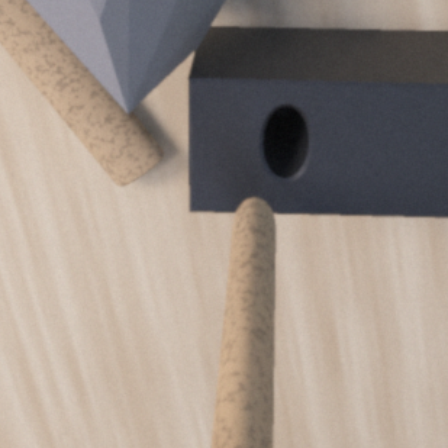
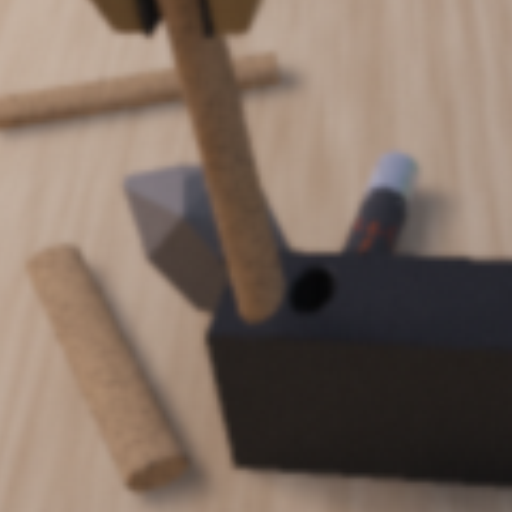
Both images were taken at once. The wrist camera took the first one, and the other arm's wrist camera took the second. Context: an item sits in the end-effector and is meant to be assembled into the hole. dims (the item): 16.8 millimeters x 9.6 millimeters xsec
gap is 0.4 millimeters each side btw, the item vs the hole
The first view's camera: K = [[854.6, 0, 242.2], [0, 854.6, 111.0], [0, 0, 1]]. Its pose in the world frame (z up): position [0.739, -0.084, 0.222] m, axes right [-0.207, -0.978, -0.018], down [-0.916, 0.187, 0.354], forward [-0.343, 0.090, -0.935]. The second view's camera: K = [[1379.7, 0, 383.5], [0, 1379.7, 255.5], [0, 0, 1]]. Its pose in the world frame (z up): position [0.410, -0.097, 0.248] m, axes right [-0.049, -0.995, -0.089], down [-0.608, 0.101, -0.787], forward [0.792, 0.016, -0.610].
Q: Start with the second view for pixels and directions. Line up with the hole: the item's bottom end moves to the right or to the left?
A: right
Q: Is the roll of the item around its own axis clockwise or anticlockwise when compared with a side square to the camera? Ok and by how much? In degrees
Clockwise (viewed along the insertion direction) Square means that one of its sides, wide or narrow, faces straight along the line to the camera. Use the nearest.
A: clockwise, 23 degrees
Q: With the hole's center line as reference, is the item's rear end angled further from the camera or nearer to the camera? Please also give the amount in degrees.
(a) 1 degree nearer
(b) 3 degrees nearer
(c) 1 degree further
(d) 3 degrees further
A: b
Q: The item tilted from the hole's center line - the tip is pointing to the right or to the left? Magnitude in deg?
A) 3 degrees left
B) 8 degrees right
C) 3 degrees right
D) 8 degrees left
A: C
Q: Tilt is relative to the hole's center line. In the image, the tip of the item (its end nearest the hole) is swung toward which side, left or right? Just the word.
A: right
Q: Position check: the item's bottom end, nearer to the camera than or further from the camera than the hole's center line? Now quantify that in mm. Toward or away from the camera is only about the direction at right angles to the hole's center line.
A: nearer, 13.1 mm
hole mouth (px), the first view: (285, 144)
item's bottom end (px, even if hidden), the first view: (254, 228)
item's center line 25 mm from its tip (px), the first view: (250, 298)
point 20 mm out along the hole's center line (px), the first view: (288, 182)
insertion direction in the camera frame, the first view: [0.02, -0.35, 0.93]
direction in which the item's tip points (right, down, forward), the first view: [0.04, -0.42, 0.91]
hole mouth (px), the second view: (312, 288)
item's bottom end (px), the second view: (262, 298)
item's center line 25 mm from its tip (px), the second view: (241, 212)
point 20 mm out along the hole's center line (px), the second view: (302, 220)
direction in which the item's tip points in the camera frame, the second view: [0.12, 0.74, 0.66]
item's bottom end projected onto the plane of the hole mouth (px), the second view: (269, 331)
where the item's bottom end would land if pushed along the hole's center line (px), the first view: (254, 207)
